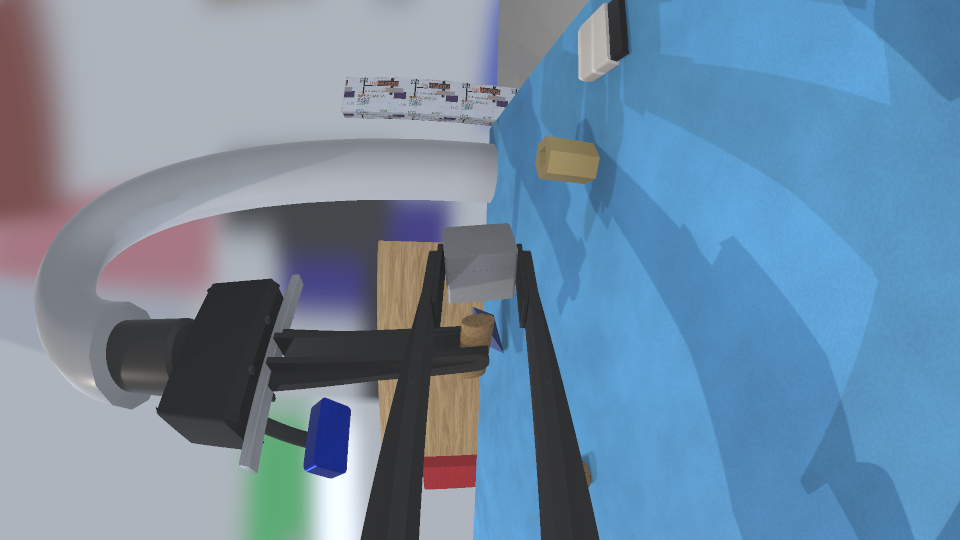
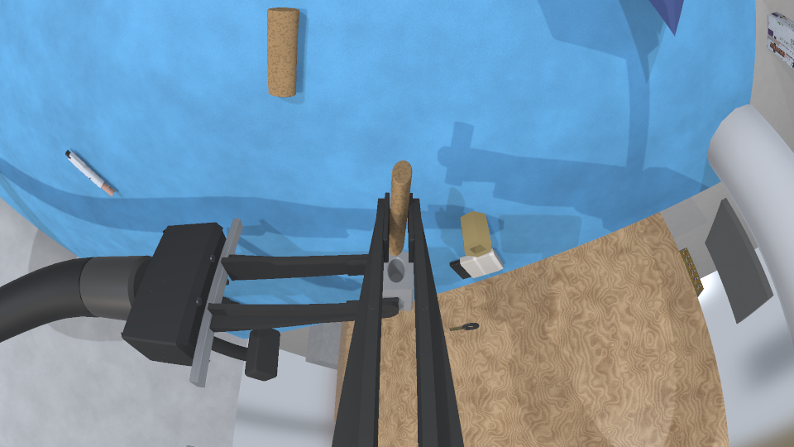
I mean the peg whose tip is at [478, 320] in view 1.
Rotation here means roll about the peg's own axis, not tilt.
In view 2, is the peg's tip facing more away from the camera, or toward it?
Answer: Away
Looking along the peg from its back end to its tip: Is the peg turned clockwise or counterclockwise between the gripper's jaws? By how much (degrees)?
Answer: Clockwise, 7°
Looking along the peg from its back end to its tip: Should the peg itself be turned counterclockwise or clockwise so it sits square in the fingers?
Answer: Counterclockwise
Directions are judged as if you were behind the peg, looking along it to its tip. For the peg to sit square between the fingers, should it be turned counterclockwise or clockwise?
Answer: Counterclockwise
